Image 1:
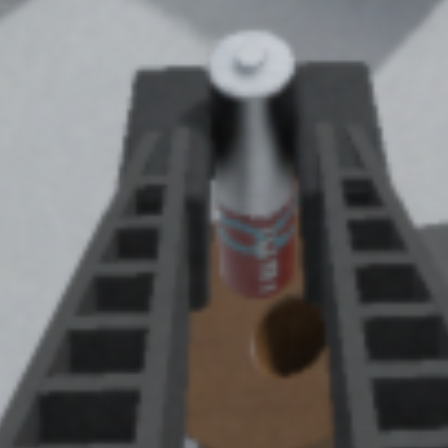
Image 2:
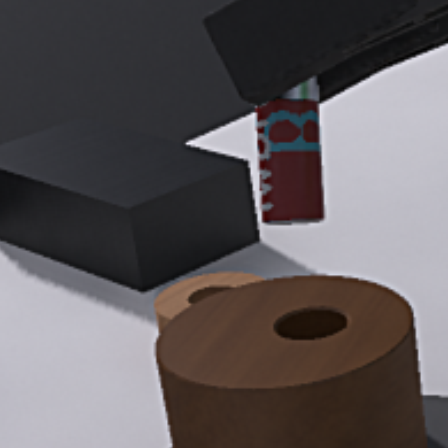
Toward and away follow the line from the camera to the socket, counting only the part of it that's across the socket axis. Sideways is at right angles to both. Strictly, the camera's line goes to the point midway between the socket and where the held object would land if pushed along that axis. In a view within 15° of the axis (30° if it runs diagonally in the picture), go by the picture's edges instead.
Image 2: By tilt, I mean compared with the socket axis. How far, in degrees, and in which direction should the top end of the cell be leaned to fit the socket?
4° to the left

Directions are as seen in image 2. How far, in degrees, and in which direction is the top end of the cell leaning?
4° to the right

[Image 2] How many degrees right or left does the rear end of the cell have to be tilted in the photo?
4° left.

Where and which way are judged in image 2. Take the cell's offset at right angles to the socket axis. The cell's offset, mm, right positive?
-0.7 mm

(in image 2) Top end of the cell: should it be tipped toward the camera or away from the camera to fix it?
toward

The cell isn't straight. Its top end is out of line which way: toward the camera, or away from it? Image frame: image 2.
away

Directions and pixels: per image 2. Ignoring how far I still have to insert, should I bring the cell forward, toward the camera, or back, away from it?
I should bring it forward.

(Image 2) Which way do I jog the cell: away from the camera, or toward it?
toward

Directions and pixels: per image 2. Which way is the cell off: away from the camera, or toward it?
away
